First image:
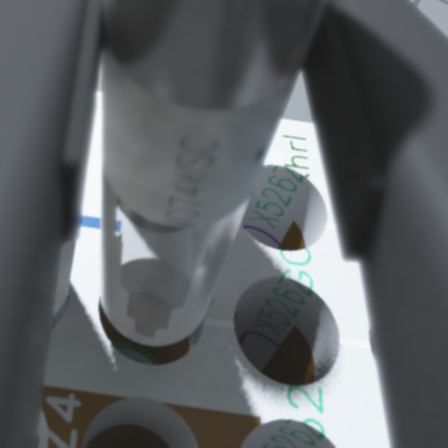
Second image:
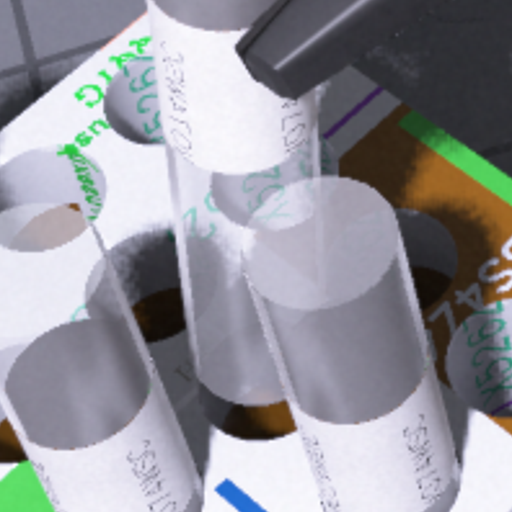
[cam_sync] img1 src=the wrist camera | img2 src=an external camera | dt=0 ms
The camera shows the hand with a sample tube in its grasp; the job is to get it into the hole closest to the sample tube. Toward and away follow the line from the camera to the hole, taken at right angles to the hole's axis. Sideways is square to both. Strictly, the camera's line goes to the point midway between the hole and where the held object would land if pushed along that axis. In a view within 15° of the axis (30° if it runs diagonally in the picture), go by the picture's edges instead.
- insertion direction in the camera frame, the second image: [0.08, 0.67, 0.74]
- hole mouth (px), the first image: (151, 308)
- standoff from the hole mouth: 9 mm
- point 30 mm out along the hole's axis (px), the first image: (178, 234)
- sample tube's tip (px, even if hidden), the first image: (154, 289)
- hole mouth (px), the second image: (266, 379)

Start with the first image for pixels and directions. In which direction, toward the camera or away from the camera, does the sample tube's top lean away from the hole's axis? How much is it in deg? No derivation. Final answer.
toward, 7°

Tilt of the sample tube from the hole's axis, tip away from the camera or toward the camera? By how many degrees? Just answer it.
away, 7°
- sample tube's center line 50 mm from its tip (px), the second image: (241, 135)

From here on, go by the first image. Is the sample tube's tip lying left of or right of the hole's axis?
left

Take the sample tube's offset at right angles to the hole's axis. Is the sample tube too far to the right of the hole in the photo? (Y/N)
N
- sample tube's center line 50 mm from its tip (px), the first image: (177, 167)
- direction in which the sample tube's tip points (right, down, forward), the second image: [-0.05, 0.69, 0.72]
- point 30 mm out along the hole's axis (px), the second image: (226, 266)
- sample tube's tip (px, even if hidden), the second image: (259, 350)
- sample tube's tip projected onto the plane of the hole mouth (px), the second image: (270, 382)
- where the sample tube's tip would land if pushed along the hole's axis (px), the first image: (147, 309)
